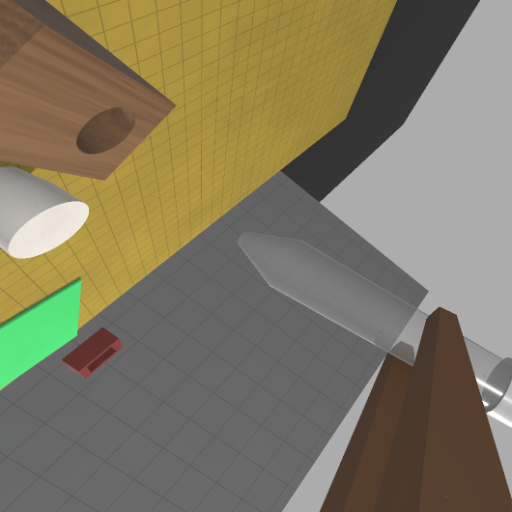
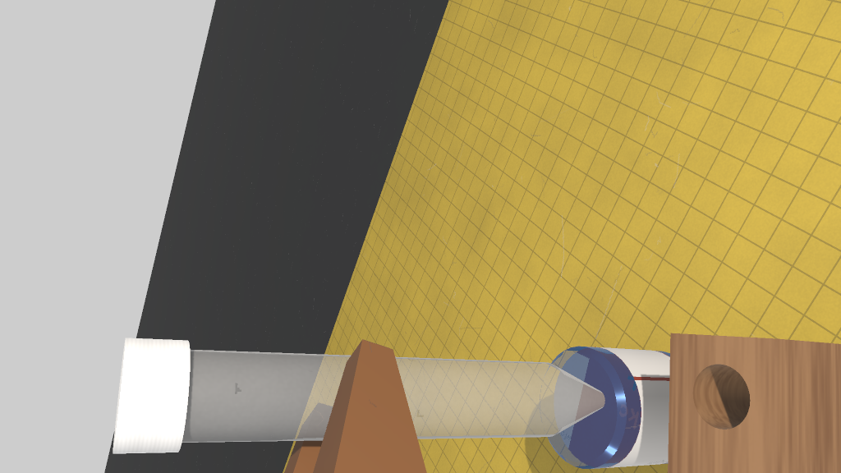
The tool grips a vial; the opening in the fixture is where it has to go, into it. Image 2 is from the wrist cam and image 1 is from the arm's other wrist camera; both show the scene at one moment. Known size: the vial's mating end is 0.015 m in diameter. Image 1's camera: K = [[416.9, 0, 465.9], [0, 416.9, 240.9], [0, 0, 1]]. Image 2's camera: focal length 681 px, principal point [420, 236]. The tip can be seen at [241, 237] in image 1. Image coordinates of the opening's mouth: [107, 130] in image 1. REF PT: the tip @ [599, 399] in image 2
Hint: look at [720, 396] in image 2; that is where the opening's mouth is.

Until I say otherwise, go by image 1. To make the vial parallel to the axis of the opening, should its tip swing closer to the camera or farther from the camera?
Closer

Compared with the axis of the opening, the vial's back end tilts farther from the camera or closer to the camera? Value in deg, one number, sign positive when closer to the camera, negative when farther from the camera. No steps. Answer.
2

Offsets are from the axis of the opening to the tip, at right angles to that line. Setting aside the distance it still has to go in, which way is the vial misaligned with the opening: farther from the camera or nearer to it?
Nearer

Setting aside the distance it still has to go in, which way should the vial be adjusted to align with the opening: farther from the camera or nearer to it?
Farther

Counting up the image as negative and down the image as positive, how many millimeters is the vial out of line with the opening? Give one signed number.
+0.7 mm

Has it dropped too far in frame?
Yes

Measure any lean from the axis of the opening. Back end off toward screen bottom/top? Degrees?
Toward screen top, 8°
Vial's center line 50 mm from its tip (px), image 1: [398, 327]
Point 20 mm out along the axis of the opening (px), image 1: [173, 181]
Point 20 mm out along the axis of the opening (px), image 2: [666, 396]
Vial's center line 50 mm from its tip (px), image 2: [381, 397]
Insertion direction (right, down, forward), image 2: [0.85, 0.13, 0.52]
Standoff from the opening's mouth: 42.6 mm
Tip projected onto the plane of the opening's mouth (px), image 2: [722, 400]
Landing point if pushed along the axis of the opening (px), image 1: [103, 131]

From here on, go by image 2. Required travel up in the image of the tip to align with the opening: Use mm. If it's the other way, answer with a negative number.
0.9
